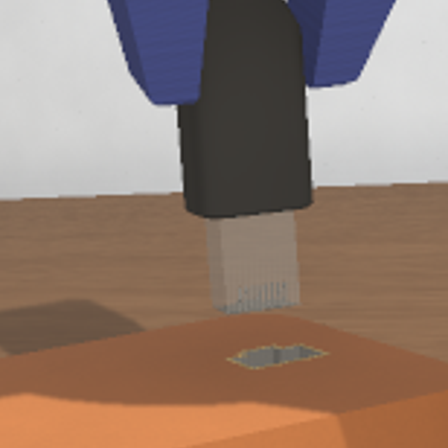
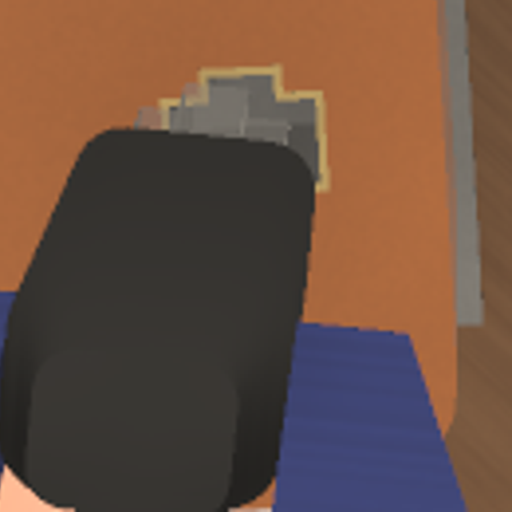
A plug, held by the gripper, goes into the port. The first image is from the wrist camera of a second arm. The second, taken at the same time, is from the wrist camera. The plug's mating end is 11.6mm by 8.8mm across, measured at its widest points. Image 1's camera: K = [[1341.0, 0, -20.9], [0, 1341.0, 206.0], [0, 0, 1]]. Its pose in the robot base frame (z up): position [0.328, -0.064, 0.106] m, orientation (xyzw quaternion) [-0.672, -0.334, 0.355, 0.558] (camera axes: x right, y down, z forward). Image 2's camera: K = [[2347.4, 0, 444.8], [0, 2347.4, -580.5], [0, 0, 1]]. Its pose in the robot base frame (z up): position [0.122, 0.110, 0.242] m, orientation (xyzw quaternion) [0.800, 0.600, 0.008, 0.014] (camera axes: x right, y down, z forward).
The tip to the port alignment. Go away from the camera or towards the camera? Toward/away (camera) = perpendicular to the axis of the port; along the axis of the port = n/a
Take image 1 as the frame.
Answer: towards

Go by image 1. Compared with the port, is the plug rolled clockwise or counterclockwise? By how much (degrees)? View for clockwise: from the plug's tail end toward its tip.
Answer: clockwise, 9°

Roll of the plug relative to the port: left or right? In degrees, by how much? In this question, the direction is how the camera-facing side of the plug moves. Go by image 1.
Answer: left, 9°

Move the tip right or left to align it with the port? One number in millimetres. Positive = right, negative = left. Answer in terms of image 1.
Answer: 2.6

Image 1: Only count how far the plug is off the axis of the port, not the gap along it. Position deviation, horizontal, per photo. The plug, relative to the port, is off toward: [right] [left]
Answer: Left
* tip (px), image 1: [255, 306]
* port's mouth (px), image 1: [277, 356]
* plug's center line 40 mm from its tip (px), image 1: [235, 43]
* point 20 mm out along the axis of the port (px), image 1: [266, 226]
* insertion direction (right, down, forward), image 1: [0.10, 0.99, 0.13]
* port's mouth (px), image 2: [244, 144]
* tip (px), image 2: [211, 154]
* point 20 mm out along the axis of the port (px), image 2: [220, 238]
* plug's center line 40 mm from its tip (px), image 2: [147, 379]
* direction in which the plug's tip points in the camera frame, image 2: [0.00, -0.03, 1.00]
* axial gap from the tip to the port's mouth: 7.8 mm
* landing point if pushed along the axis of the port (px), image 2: [221, 121]
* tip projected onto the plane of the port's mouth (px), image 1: [259, 356]
